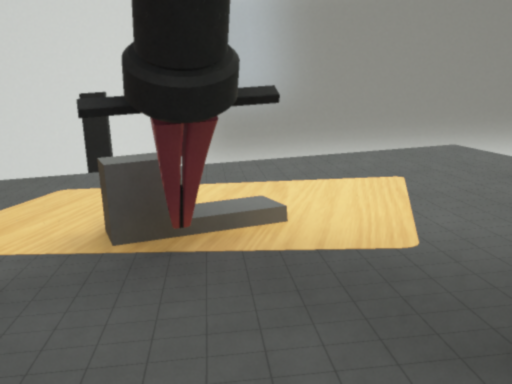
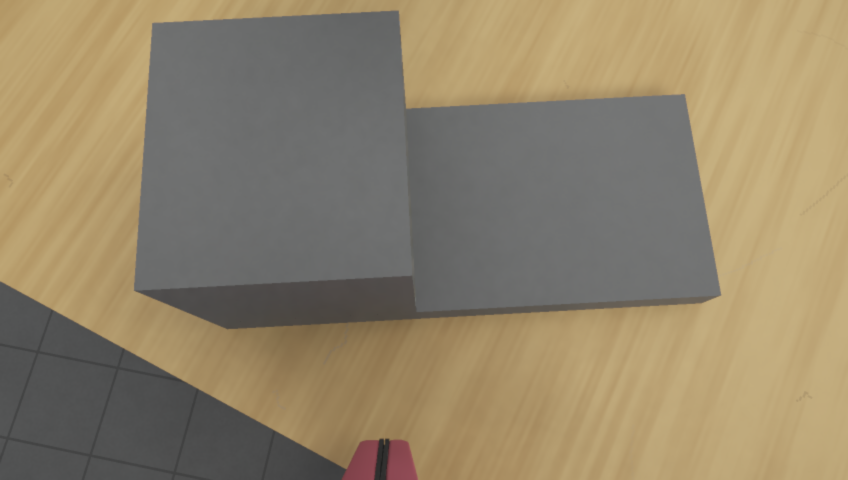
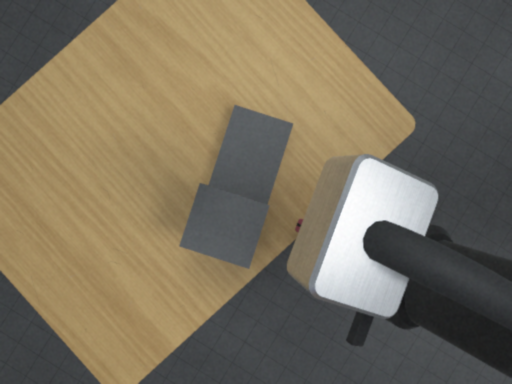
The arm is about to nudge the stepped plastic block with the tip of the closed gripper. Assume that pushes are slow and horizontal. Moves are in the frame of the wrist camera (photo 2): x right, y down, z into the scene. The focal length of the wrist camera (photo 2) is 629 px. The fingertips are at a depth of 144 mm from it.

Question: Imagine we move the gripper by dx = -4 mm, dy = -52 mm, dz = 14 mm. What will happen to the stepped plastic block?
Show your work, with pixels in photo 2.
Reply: The push goes from (384, 447) to (373, 221).
In photo 2, it goes mostly up.
The center of mass is at (369, 194). Projected to the push's height, it's at (372, 204).
The push's line passes through the center of mass.
Pushing up, through the center of mass, slides it with almost no turn.
Answer: It slides along with almost no turn.

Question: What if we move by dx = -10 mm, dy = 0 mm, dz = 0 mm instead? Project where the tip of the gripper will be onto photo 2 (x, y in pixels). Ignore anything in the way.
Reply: (343, 447)
